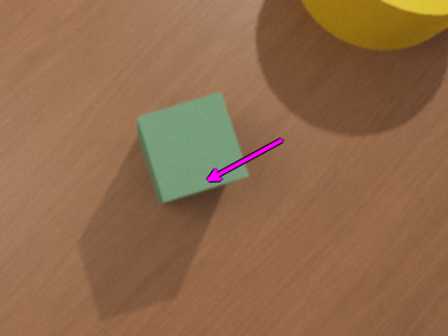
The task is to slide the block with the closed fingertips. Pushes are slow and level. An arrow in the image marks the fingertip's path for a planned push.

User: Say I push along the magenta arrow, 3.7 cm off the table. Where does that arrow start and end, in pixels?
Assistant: From [281, 140] to [209, 179]

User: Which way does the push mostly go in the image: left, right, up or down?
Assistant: left

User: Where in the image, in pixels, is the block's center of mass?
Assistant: [186, 153]

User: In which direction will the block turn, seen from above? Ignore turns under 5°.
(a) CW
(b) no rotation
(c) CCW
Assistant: a
